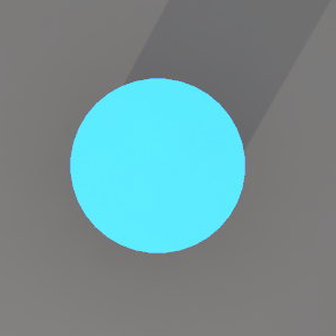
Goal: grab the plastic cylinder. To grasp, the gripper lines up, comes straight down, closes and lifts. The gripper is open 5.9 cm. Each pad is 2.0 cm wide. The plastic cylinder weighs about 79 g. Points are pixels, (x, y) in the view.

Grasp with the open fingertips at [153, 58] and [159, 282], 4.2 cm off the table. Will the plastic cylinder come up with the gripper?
Yes
